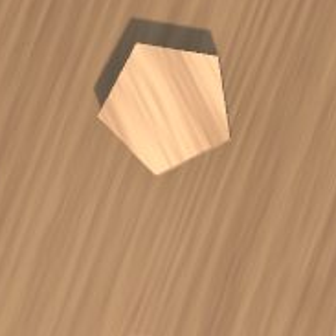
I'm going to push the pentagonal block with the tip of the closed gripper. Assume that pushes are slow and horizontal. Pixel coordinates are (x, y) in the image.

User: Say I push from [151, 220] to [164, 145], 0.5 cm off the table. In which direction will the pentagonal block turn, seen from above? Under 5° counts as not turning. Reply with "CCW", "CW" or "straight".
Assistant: straight

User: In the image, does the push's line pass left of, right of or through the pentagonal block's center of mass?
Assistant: Through it

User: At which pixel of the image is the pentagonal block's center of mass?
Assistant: [169, 106]

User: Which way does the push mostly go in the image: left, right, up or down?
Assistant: up
